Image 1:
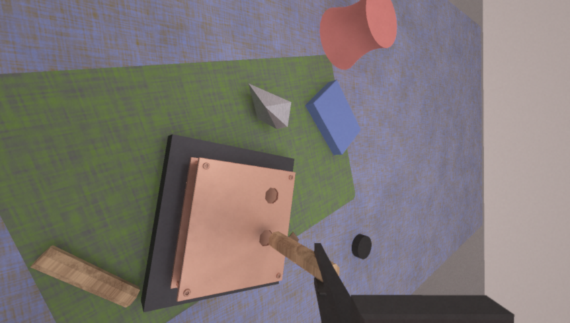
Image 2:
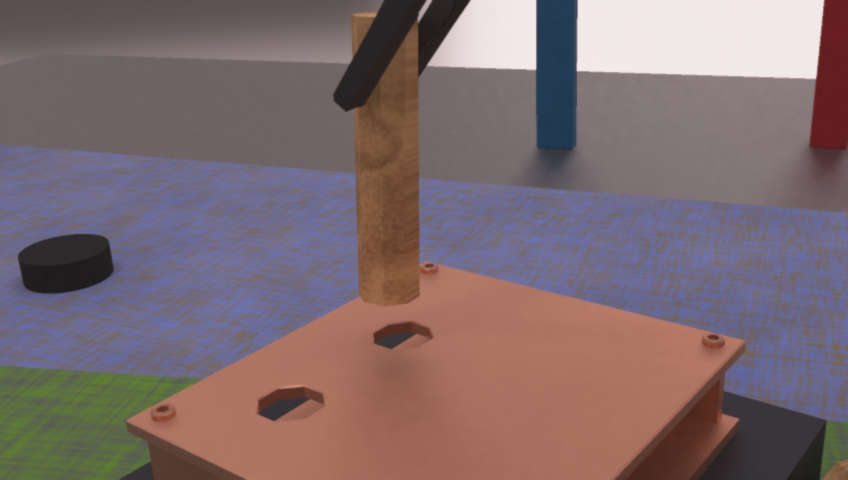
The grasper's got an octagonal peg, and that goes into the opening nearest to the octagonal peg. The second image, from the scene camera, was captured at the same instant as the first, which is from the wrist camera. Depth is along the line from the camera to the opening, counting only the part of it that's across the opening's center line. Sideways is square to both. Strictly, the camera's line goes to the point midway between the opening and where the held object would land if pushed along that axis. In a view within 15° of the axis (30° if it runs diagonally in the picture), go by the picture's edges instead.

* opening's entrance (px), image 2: (402, 334)
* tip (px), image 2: (389, 295)
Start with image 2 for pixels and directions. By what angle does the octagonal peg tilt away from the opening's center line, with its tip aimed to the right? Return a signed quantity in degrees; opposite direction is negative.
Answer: -2.5
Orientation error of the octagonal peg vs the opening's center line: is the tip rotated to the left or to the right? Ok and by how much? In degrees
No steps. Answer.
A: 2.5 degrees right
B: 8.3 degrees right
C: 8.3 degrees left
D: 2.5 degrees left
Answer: D
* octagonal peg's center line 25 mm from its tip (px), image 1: (293, 250)
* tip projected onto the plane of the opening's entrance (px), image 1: (268, 235)
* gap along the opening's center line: 11 mm
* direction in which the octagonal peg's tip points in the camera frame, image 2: [0.01, 0.95, 0.30]
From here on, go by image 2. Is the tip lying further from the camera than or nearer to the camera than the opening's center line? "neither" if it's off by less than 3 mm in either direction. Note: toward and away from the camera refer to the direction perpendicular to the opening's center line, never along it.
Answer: neither
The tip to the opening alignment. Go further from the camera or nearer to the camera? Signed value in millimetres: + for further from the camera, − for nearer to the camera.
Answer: 0
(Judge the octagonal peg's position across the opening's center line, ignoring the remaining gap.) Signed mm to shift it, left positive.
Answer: -3 mm
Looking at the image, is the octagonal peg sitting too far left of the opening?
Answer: Yes
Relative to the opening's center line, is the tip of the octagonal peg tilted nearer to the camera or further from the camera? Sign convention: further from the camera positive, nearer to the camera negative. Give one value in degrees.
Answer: -3.1
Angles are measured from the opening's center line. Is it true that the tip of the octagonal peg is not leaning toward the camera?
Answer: No
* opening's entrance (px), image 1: (266, 238)
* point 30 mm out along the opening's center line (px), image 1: (287, 248)
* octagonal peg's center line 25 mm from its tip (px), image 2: (387, 191)
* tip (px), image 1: (275, 239)
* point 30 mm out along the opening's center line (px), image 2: (395, 216)
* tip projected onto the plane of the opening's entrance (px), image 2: (391, 336)
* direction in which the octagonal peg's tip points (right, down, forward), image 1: [-0.60, -0.09, 0.80]
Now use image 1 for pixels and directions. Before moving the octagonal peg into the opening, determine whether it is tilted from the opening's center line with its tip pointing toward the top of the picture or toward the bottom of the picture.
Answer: up
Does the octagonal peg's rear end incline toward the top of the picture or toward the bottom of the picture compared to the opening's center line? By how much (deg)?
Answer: 3.5 degrees down
